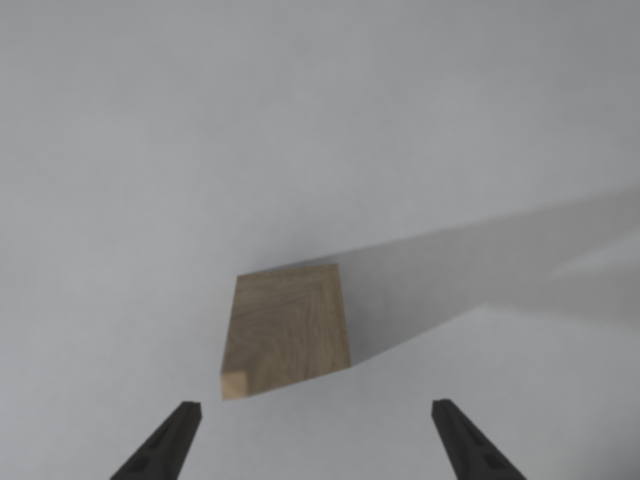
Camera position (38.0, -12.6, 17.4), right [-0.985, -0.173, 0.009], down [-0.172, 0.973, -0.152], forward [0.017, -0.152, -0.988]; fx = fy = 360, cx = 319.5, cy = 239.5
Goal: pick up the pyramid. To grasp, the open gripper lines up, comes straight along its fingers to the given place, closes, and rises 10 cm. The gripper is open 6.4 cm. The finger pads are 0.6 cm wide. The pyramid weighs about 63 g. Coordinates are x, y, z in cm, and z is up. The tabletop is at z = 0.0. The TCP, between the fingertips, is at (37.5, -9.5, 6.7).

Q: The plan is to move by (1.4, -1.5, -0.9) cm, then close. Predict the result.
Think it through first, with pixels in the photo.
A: Open fingertips: (177, 341) and (382, 340)
Their height above the table: 5.8 cm
Way in: clear.
The fingers overlap it by 2.4 cm from their tips.
Width at the pads: 2.7 cm
Once gripped, the pads press on it about 10° from head-on.
Weight: about 63 g
Center of mass: (288, 326)
The pads can hold that.
Answer: It's held firmly, and lifts cleanly.
